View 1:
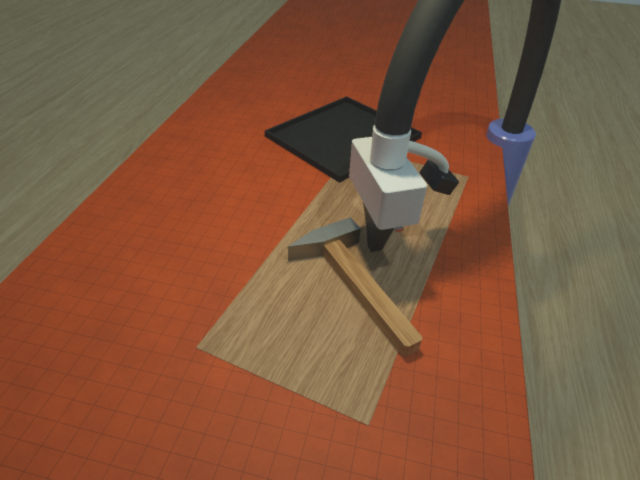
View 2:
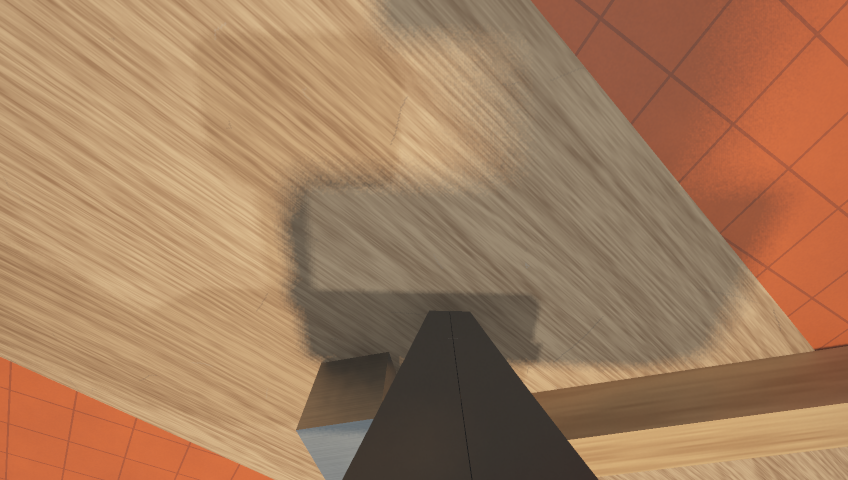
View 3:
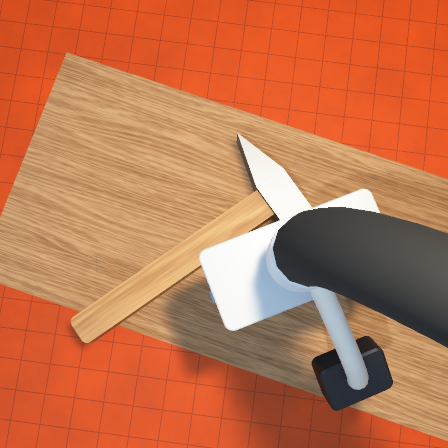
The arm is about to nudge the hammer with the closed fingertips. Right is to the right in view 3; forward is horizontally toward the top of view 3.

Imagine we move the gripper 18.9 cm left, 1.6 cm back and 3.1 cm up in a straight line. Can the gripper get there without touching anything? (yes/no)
no
